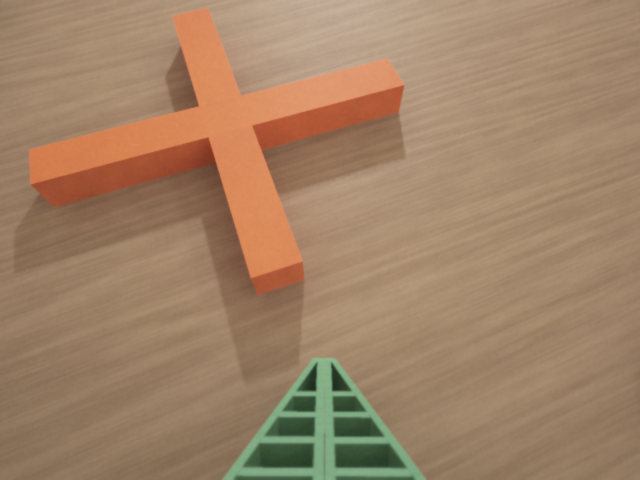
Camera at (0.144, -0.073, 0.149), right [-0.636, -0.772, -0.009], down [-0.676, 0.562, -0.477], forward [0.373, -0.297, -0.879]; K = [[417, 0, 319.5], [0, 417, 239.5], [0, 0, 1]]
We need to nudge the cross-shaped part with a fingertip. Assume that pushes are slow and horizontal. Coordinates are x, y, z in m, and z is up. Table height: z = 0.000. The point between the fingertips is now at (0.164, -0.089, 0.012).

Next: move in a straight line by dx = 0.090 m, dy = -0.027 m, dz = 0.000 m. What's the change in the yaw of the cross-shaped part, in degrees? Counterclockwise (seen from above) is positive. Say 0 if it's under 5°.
0
